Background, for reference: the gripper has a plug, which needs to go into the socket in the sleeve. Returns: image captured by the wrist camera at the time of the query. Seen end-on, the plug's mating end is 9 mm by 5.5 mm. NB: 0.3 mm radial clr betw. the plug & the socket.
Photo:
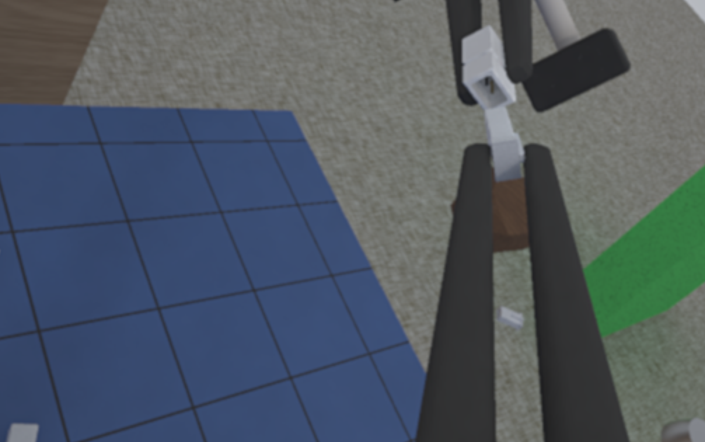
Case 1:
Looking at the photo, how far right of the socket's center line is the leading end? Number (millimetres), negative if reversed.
1.2
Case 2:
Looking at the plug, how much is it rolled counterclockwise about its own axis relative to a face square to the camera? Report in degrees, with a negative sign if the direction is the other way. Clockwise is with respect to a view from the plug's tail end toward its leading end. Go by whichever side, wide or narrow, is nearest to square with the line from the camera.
-8
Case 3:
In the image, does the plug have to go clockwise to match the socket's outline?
No.
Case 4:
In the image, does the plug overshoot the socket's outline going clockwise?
Yes.
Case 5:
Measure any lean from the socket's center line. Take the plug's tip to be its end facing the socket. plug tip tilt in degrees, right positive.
-6
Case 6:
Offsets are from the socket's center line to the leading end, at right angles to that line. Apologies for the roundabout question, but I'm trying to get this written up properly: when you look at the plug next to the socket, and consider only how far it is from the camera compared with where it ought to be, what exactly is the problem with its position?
It's too far from the camera
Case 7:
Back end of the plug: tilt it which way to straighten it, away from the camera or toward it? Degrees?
Away from the camera, 8°
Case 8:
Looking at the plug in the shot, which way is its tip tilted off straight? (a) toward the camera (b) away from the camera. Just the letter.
b
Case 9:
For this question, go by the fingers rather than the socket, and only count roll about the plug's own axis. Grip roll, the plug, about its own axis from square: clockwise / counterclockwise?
counterclockwise
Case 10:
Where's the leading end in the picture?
(496, 123)
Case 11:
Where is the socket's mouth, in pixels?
(489, 92)
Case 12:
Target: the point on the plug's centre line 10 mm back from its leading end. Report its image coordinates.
(501, 143)
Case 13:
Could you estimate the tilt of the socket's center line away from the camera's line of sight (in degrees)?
35
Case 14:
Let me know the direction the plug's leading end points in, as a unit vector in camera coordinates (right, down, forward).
[-0.11, -0.48, 0.87]
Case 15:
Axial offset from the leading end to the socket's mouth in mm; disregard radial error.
11.7 mm
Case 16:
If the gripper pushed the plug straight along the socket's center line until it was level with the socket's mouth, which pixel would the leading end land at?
(494, 96)
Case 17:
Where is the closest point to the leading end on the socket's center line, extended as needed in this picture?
(491, 119)
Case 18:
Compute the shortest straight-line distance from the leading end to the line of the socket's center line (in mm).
1.8
